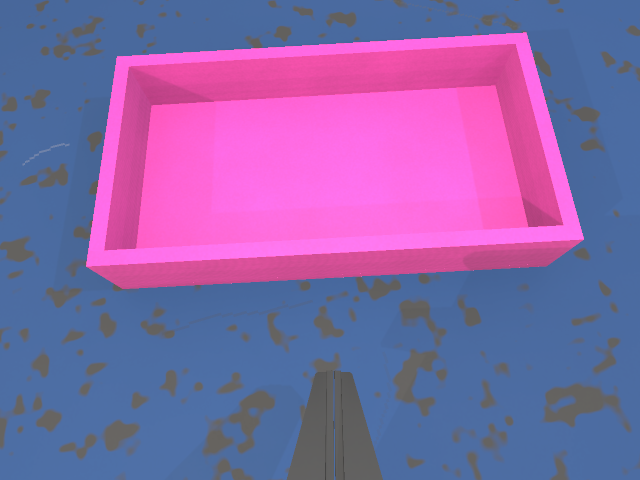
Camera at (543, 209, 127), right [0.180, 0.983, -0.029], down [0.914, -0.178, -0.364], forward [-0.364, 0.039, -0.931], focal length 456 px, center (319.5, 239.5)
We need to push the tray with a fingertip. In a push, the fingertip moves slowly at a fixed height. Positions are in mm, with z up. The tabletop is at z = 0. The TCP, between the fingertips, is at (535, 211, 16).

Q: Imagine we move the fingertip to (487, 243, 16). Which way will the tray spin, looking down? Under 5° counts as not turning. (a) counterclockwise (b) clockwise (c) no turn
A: a

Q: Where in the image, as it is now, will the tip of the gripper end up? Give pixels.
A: (415, 180)

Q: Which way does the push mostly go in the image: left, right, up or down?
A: up
